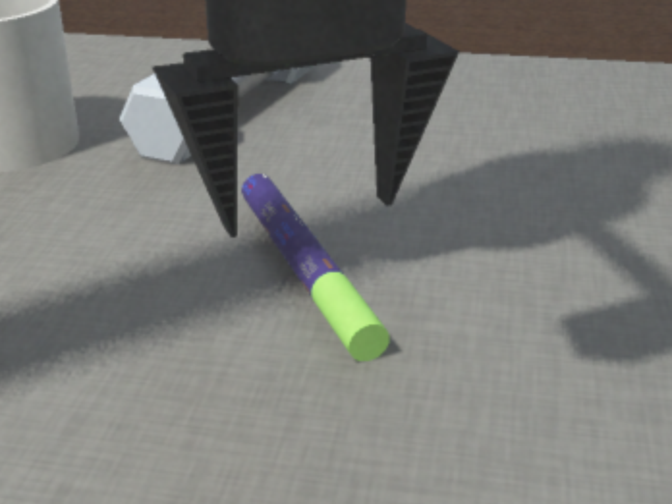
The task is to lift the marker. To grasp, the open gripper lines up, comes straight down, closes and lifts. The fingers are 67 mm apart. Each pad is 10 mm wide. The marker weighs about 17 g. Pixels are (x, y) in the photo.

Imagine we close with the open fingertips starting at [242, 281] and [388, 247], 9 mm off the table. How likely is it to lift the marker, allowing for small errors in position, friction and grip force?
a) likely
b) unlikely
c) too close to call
c
